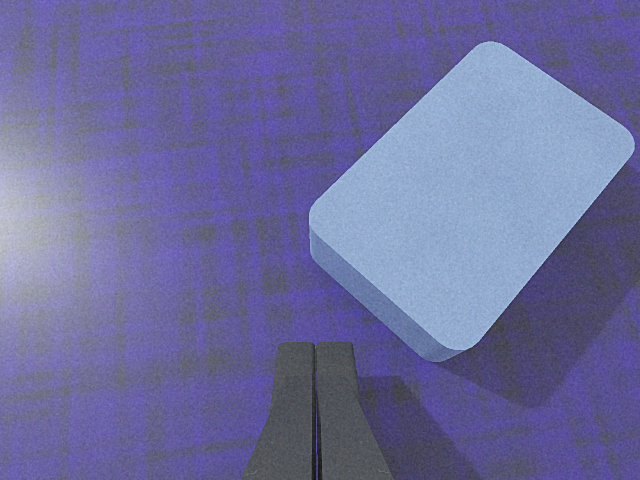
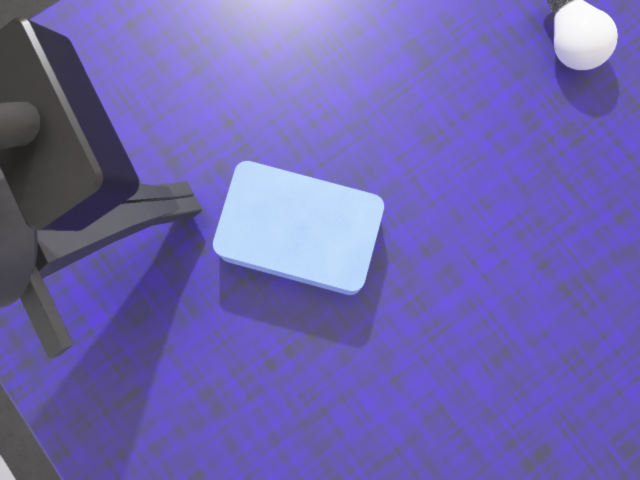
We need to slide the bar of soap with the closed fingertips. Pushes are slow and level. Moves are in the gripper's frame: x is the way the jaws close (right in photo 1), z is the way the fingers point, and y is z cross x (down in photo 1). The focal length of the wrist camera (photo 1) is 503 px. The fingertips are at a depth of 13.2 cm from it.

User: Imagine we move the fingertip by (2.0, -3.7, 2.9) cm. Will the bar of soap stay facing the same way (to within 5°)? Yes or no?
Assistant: No
